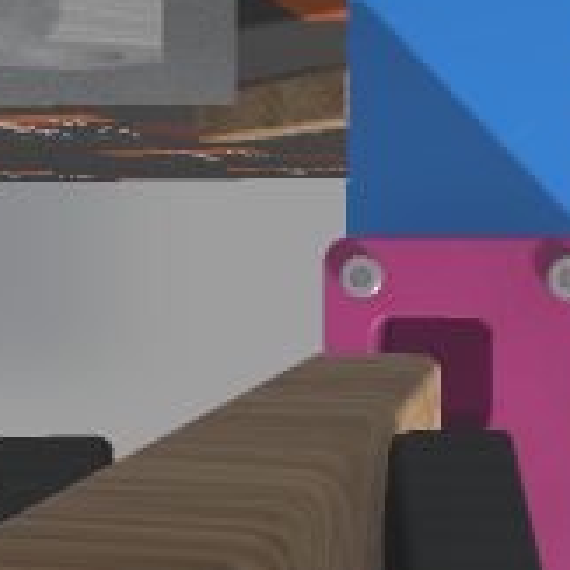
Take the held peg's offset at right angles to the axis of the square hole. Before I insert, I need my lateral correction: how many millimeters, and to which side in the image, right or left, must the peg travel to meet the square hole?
2.7 mm, right
